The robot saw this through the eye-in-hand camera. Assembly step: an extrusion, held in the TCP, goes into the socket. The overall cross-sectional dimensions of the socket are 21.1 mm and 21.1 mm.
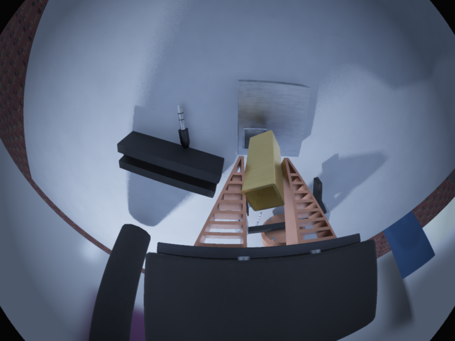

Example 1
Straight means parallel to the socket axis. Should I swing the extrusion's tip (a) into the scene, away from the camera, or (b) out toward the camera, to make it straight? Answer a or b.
a
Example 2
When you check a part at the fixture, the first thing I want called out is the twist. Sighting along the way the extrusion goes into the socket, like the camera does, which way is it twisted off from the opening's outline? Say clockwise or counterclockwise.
counterclockwise
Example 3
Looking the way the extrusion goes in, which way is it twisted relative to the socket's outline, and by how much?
Counterclockwise, 28.3°
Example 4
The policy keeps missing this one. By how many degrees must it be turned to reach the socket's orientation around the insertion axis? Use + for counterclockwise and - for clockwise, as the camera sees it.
-28.3°
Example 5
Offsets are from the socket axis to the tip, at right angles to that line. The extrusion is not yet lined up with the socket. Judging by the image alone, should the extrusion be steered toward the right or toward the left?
Toward the left
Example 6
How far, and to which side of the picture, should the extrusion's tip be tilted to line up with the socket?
7.4° to the left
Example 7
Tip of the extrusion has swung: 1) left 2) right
2
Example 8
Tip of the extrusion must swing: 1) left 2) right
1
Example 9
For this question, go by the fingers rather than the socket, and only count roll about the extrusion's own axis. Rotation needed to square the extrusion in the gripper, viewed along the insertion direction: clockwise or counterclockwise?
Clockwise
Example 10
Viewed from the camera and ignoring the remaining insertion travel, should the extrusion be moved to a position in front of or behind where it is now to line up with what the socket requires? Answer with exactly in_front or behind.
behind
